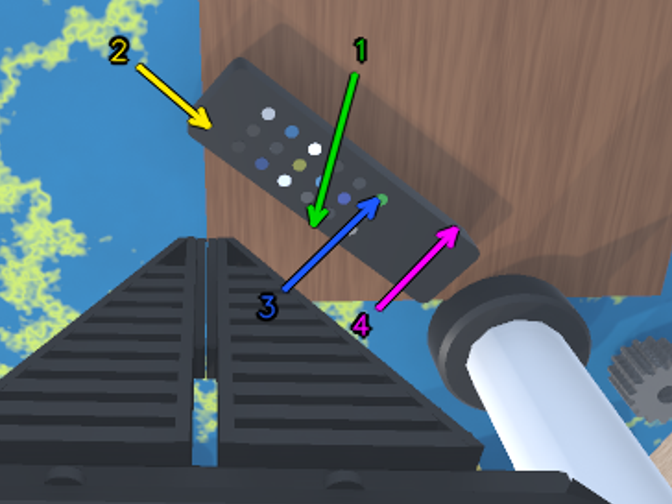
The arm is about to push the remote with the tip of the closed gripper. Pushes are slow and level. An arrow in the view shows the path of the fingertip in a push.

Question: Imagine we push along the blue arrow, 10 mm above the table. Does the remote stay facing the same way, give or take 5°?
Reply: No.
